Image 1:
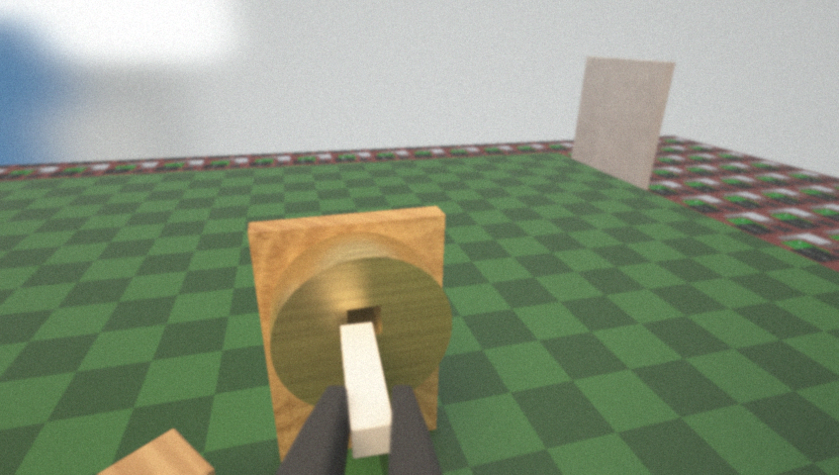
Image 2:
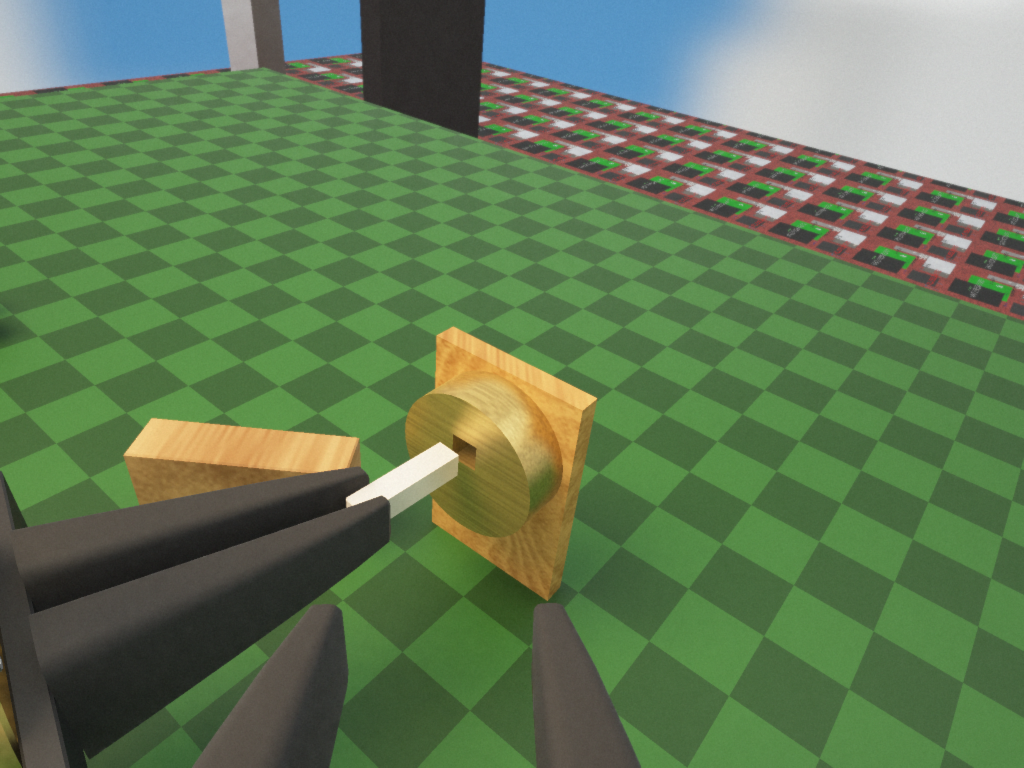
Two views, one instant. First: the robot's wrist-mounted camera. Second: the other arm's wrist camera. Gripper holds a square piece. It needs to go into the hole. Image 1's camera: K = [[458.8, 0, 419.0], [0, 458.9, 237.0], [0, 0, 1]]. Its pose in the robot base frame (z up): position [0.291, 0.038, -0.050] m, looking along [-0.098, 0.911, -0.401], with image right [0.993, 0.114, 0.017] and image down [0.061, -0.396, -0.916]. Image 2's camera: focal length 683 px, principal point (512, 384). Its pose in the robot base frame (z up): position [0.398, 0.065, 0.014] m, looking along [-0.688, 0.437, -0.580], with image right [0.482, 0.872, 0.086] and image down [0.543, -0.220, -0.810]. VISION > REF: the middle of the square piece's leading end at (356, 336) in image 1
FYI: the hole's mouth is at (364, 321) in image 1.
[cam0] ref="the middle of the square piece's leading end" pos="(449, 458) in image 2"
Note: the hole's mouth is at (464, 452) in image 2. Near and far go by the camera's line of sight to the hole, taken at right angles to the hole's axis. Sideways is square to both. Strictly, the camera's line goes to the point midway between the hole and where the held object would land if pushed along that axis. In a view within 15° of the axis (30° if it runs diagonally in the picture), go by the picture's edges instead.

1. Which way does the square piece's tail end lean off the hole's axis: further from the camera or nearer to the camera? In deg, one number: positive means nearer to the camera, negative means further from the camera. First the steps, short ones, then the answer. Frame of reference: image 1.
Leading end at (356, 336)
30 mm back along its center line: (370, 427)
If it were straight, that would be at (382, 426)
The difference has a component of 2.1 px nearer to the camera
At about 3.77 px/mm, that's 2.1 / 3.77 = 0.6 mm
Its tail end leans asin(0.6 / 30) = 1° that way, so its leading end points further from the camera
=> 1
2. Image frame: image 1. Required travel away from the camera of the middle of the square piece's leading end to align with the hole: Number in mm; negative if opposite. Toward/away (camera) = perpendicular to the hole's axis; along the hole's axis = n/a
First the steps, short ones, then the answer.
Image 1: leading end at (356, 336), hole at (364, 321)
Image 2: leading end at (449, 458), hole at (464, 452)
Let g be the gap along the axis, d the offset away from image 1's camera, and s the offset to the right in image 1
s ≈ -2.9 mm
In image 1 it looks 2.7 mm out along the axis: 0.57 g + 0.82 d + 0.02 s = 2.7
In image 2 it looks 4.3 mm out along the axis: 0.81 g + 0.39 d - 0.43 s = 4.3
Solving: g = 3.2 mm, d = 1.1 mm
=> -1.1
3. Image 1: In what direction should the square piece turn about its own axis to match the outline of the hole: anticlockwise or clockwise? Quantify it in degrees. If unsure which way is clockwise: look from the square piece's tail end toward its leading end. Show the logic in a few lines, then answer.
Across its leading end, its midline runs from (341, 338) to (371, 334)
Matched to the hole, that would run from (341, 338) to (371, 334)
So it's rolled about 0°
=> 0°
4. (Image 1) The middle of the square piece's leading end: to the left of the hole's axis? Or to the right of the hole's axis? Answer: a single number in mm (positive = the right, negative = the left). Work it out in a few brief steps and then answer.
Leading end at (356, 336), hole at (364, 321)
Gap along the axis ≈ 3.1 mm
Pushed straight in, it lands at (354, 329)
Its miss has a component of 11.6 px to the left
Scale that way ≈ 3.97 px/mm
Offset = 11.6 / 3.97 = 2.9 mm
=> -2.9
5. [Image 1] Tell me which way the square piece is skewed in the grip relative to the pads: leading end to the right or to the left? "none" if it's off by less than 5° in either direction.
Left
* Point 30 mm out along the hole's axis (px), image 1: (392, 404)
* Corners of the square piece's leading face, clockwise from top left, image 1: (340, 325), (371, 321), (372, 347), (342, 350)
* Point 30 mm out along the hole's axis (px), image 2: (387, 508)
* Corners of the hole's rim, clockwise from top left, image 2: (453, 434), (476, 447), (474, 470), (452, 456)
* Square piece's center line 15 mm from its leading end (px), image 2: (409, 483)
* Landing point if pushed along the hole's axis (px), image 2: (456, 452)
